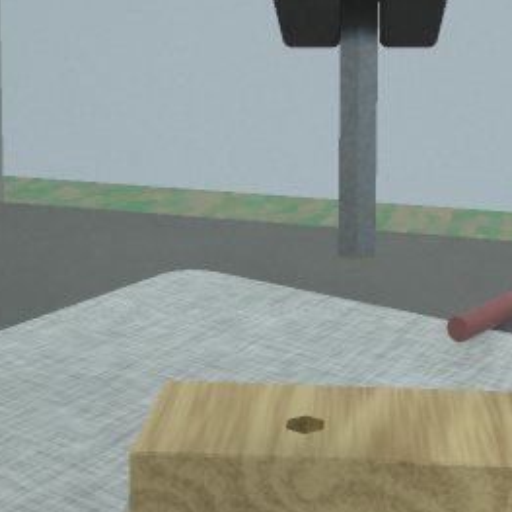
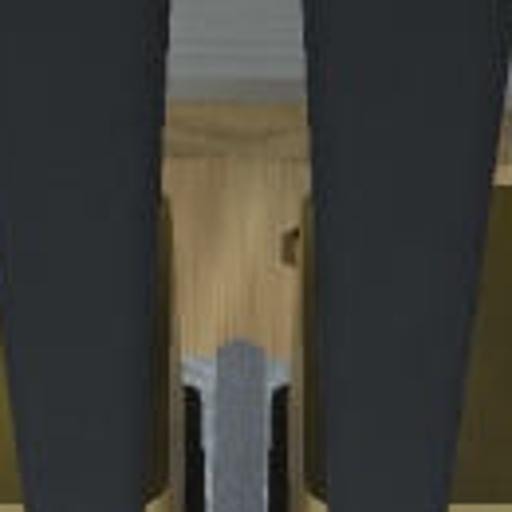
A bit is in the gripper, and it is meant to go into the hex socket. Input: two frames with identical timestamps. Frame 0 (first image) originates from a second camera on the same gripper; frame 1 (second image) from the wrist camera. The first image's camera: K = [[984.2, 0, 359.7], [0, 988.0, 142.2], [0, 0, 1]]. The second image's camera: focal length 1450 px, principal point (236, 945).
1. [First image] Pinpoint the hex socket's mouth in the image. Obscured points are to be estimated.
(305, 424)
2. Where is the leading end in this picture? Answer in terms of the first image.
(356, 257)
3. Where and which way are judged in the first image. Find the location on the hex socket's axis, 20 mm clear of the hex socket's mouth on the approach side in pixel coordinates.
(308, 298)
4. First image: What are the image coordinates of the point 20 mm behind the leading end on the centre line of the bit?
(358, 119)
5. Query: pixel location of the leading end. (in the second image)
(240, 358)
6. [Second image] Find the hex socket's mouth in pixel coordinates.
(304, 248)
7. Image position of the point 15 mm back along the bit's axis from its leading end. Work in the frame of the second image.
(239, 453)
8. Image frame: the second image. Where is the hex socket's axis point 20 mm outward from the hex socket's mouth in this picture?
(303, 347)
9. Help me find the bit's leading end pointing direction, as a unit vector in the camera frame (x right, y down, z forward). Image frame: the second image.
[0.01, -0.87, 0.49]
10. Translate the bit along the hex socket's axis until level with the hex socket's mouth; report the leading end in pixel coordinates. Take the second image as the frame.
(248, 217)
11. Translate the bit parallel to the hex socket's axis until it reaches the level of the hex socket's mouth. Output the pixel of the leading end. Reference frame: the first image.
(350, 437)
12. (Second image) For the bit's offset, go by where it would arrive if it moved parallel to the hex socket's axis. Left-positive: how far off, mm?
7.0 mm
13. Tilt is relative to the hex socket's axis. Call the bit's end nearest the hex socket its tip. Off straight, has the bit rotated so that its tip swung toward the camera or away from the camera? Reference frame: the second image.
Toward the camera
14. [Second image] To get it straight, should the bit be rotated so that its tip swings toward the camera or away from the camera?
Away from the camera
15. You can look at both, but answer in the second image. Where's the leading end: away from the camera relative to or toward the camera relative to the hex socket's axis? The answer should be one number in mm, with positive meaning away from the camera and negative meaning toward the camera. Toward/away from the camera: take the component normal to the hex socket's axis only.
-3.8
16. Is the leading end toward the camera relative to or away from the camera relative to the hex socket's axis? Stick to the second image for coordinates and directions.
toward
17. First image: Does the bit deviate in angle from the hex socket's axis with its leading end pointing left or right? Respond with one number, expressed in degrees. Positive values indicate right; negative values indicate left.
1
